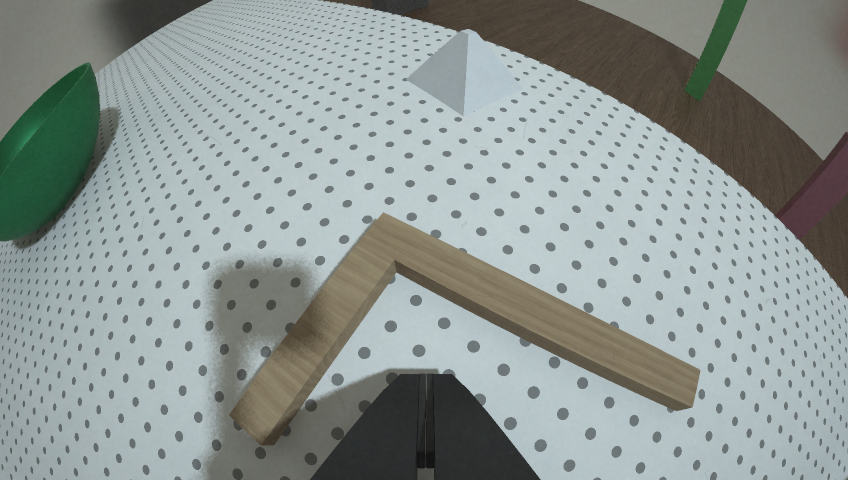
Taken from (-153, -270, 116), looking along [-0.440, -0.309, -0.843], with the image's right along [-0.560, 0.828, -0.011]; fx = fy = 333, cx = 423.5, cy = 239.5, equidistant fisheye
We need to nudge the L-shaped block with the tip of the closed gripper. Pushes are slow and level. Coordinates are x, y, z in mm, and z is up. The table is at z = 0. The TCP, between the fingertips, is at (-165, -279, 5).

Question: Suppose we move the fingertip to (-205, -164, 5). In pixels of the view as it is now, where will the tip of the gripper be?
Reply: (715, 418)

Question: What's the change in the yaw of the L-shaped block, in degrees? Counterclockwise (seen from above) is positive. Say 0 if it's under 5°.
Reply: 0
